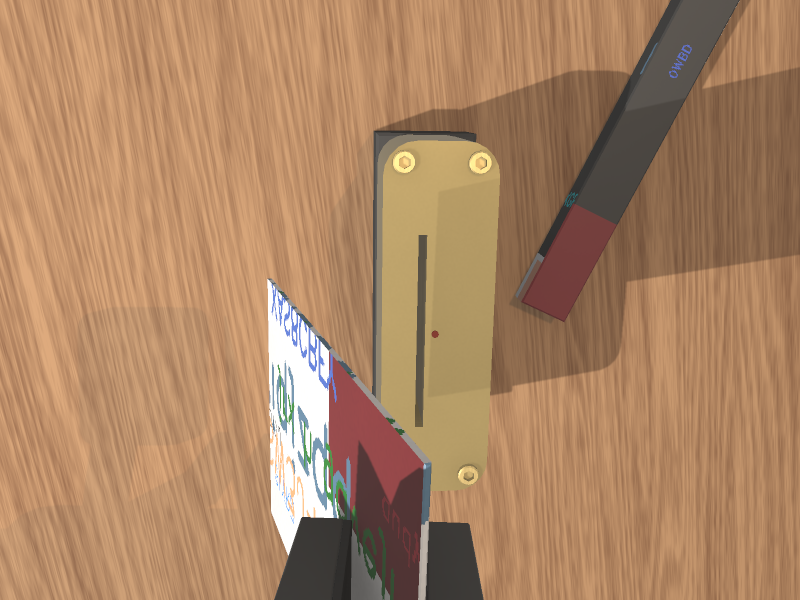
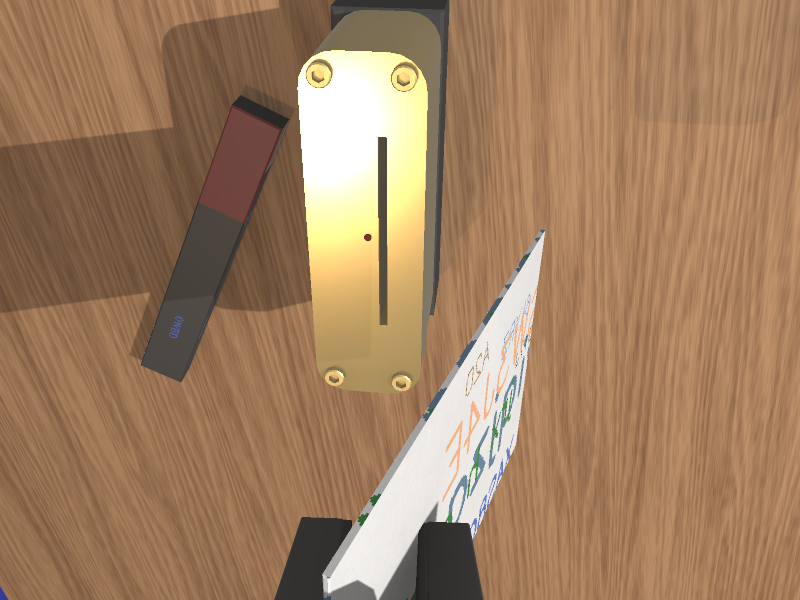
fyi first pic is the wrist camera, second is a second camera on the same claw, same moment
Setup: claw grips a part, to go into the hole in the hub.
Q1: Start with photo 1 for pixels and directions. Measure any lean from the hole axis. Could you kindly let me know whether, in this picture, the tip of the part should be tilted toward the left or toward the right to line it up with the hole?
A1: The tip should be tilted toward the right.
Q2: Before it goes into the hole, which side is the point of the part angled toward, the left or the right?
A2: It's angled toward the left.
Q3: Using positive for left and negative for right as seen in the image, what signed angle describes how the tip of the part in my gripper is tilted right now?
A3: 16.8°
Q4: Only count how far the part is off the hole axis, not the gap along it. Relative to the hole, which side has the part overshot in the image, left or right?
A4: Left
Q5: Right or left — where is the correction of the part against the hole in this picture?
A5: Right
